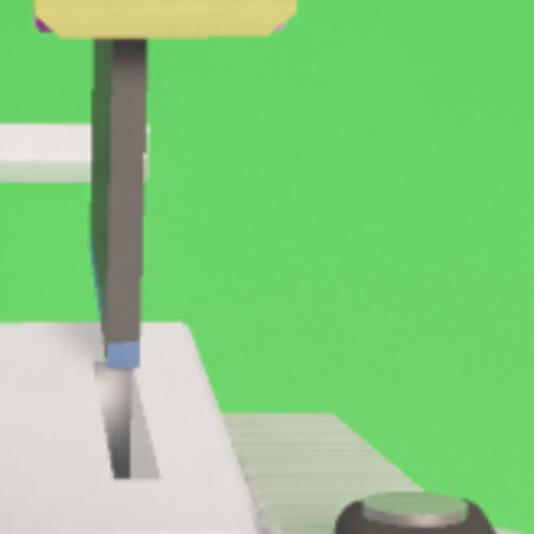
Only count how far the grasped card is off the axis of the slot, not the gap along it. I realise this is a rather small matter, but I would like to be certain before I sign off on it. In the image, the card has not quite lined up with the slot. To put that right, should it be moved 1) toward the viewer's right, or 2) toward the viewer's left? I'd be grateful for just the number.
1

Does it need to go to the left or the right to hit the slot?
right

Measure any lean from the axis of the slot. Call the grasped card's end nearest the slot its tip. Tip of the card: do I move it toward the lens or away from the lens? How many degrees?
Toward the lens, 6°

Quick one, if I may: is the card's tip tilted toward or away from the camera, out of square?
Away

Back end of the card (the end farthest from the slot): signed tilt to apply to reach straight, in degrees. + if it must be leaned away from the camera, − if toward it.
6°

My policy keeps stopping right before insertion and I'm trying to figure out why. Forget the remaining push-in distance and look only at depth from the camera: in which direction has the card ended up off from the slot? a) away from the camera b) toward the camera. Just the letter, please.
a
